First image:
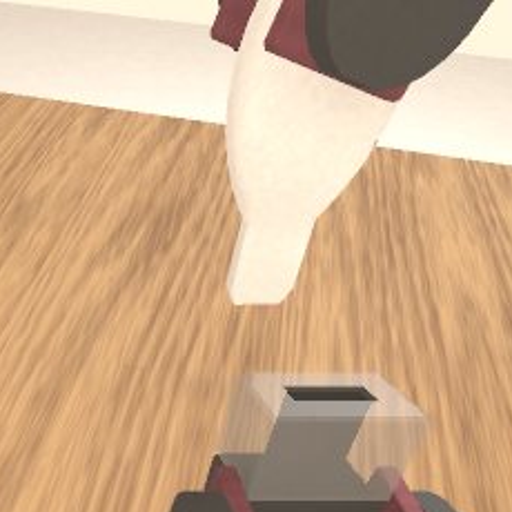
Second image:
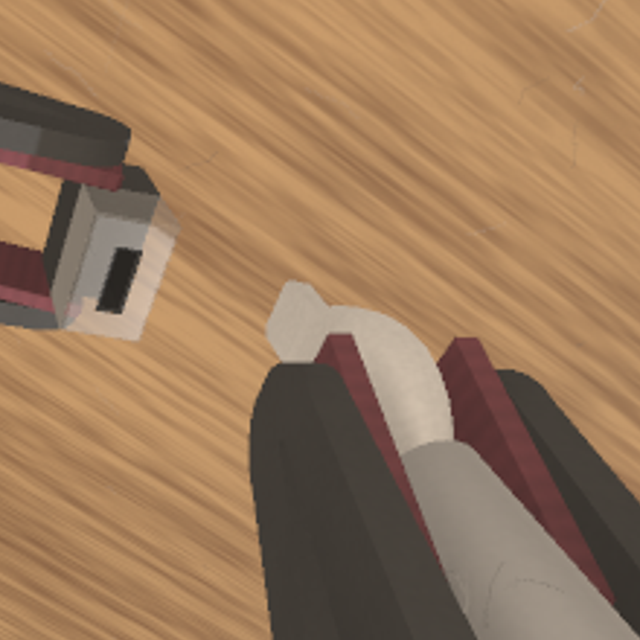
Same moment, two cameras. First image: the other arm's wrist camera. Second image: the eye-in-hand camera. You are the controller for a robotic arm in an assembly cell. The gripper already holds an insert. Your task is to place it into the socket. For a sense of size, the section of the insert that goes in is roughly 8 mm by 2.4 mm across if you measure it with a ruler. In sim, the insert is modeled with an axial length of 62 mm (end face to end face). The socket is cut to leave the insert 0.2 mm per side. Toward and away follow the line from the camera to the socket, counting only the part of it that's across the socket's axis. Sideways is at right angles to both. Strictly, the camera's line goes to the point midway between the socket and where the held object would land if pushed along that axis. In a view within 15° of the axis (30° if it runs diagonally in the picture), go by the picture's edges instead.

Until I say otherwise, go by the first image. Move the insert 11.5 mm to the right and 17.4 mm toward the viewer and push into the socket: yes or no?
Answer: No. Tilt the insert's tail end 4.0° away from the viewer, pivoting on its tip. Then make that move, and guide it straight in.
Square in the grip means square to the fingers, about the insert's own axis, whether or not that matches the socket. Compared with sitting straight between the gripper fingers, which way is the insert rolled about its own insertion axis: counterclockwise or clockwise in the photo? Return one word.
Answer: clockwise
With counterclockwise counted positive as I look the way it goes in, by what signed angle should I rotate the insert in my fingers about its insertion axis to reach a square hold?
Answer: 9.9°
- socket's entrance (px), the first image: [329, 393]
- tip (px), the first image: [254, 301]
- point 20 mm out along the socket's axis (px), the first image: [411, 191]
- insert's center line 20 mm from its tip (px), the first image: [304, 125]
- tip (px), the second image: [282, 304]
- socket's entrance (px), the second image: [118, 281]
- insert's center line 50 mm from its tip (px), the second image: [489, 590]
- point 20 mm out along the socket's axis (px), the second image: [153, 363]
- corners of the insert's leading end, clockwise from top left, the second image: [285, 281], [298, 284], [279, 326], [266, 323]
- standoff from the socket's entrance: 2.9 mm
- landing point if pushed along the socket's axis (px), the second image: [274, 293]
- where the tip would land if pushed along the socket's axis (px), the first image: [248, 322]
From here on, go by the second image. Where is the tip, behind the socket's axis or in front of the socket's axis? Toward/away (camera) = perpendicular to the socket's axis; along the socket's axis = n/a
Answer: behind
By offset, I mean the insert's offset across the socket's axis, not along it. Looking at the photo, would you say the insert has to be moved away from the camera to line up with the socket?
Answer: No
